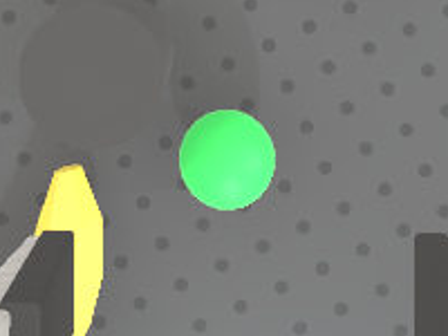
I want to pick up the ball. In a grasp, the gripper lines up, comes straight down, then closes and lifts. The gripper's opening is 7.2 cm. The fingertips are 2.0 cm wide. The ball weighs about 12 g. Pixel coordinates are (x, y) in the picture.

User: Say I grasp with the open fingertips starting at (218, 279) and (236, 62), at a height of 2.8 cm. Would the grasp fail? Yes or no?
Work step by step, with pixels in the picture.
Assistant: Way in: clear.
The fingers overlap it by 0.5 cm from their tips.
They meet a corner or a slope.
That's too steep for friction to hold.
Answer: Yes
